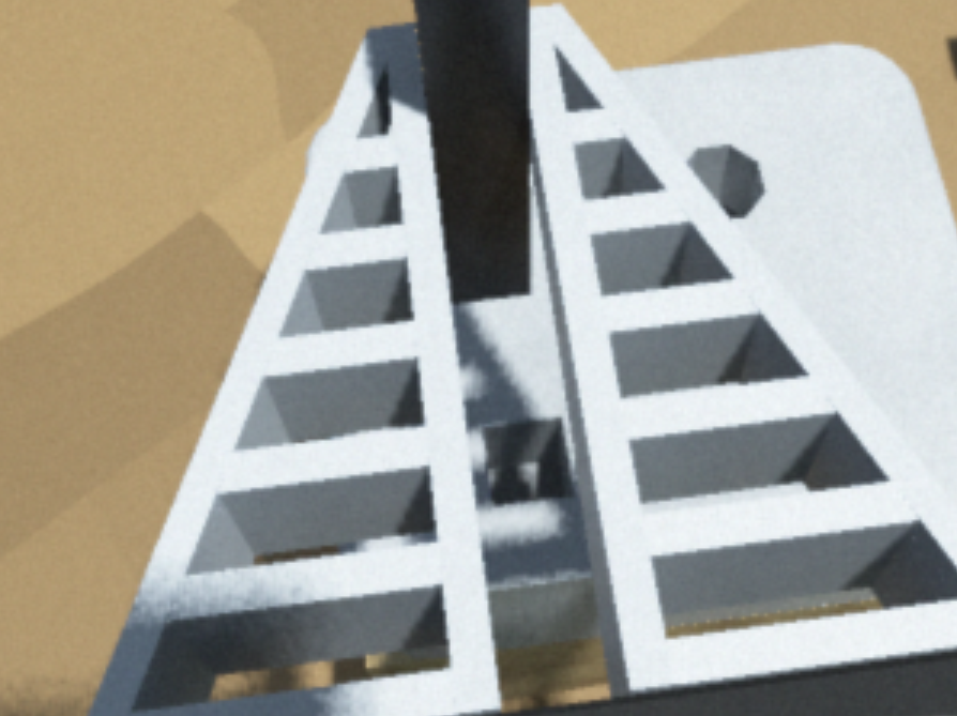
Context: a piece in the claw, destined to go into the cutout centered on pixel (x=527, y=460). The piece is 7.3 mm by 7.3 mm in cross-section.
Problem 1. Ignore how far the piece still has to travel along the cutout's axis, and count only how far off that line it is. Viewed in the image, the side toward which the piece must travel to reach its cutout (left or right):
Right

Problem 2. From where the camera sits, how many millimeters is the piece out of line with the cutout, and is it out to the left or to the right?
3.1 mm, to the left

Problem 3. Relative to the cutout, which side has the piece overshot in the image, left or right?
Left

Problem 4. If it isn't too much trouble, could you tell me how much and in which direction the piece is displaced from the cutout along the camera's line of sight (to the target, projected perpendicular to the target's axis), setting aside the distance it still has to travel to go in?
8.9 mm away from the camera

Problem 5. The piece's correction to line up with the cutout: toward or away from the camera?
Toward

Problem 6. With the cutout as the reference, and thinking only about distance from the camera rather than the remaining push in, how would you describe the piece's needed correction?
Closer to the camera
